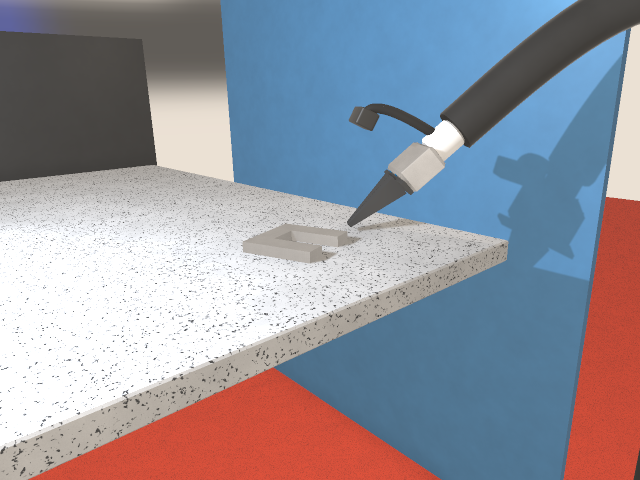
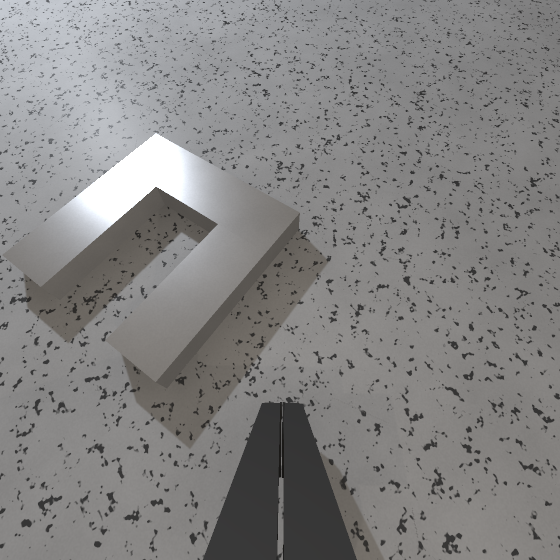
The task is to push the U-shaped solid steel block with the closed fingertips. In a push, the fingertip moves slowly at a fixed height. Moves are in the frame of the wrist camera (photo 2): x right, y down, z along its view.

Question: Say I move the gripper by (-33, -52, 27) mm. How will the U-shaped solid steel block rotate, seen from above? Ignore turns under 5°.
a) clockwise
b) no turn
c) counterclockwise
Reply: b
